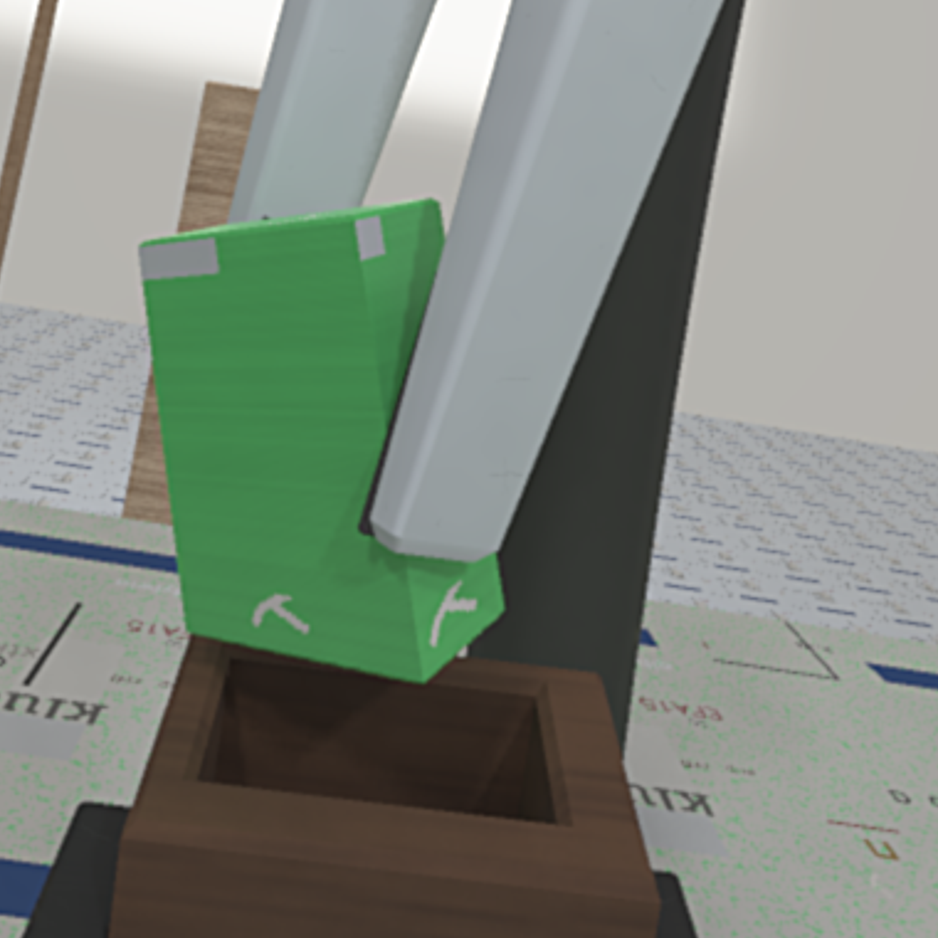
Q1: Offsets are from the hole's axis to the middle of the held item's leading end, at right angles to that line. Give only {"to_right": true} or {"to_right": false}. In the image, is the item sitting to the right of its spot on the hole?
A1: {"to_right": false}

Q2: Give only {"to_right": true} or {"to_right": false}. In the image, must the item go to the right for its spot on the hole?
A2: {"to_right": true}

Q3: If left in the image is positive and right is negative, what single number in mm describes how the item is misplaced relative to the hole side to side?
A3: +6 mm

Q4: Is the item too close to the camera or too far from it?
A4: Too close

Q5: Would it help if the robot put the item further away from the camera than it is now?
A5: Yes

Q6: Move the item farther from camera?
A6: Yes

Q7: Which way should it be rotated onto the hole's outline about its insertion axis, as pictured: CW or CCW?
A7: CCW

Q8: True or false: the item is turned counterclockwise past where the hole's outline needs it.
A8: False

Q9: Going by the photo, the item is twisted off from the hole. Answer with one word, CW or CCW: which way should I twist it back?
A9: CCW

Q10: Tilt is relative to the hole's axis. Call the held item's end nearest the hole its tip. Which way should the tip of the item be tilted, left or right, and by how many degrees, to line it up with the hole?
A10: Left, 17 degrees

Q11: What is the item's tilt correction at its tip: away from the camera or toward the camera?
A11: The tip needs 10° away from the camera.

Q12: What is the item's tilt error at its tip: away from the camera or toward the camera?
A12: The tip is off by 10° toward the camera.

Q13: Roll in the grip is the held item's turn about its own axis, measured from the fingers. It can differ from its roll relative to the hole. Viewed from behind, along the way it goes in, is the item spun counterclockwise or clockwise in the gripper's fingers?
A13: counterclockwise

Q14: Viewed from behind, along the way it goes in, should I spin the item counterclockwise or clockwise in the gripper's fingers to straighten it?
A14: clockwise

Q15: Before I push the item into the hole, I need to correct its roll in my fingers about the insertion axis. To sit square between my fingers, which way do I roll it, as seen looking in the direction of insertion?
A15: Clockwise
